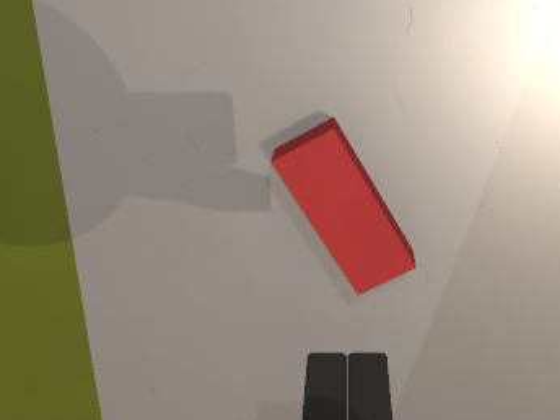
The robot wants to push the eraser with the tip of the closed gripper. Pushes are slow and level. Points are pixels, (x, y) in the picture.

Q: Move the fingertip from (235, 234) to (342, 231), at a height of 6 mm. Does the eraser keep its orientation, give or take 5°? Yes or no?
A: No
